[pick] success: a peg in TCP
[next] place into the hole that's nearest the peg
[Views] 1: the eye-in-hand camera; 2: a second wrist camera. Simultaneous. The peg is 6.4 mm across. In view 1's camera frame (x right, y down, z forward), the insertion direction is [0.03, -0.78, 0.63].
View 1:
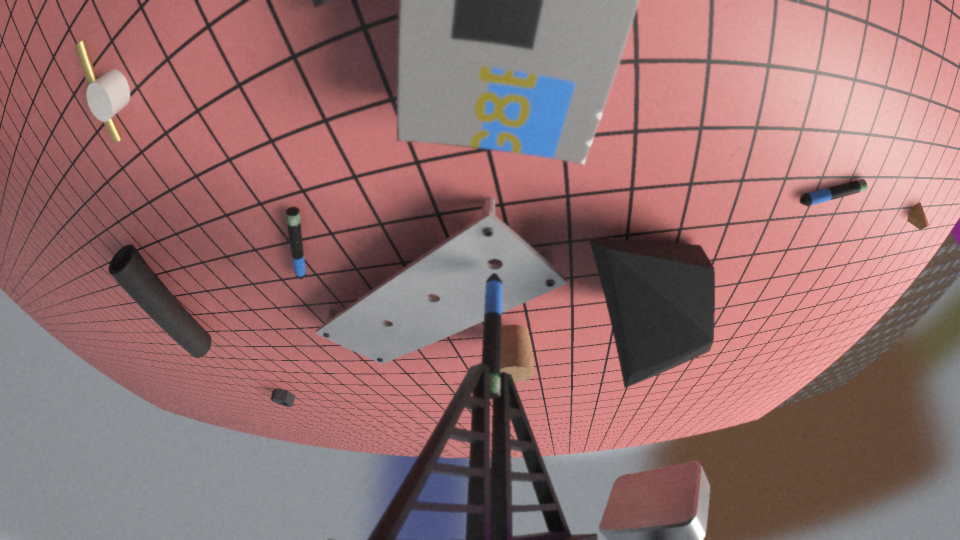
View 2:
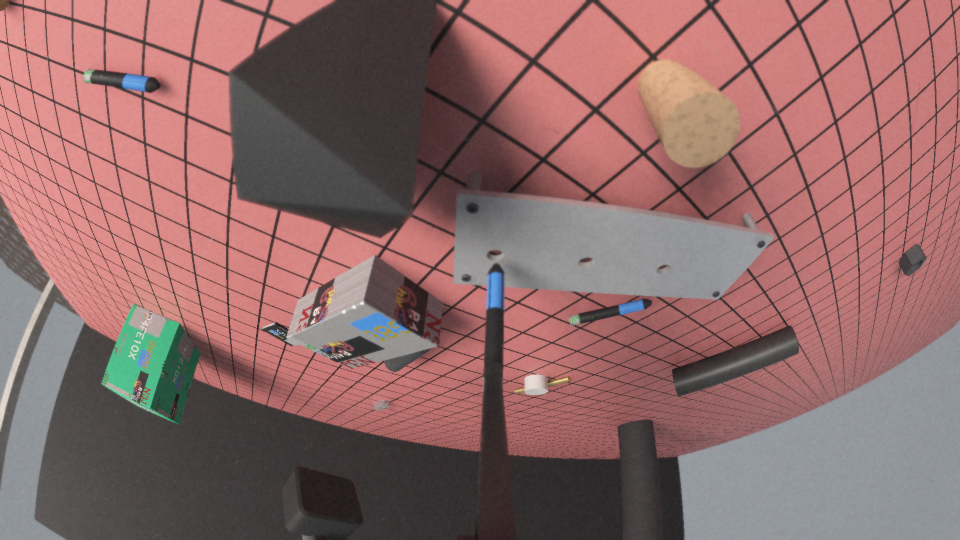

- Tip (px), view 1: [494, 275]
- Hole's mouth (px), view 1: [494, 264]
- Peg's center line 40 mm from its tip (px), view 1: [490, 366]
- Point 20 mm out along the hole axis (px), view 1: [494, 305]
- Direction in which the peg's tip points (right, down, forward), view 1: [0.05, -0.75, 0.66]
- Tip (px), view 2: [496, 264]
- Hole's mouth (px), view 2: [495, 255]
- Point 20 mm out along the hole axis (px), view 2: [494, 298]
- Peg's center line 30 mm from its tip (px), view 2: [494, 337]
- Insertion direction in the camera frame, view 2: [0.03, -0.80, 0.60]
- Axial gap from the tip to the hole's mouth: 5.0 mm
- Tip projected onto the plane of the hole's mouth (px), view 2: [496, 254]
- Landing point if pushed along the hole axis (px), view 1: [494, 265]
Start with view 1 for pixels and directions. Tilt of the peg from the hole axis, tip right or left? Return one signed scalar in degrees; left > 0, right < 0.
-1.2
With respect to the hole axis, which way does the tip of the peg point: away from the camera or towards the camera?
Away
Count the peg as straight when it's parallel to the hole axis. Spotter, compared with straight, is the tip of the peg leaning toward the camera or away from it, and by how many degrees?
Away from the camera, 2.6°
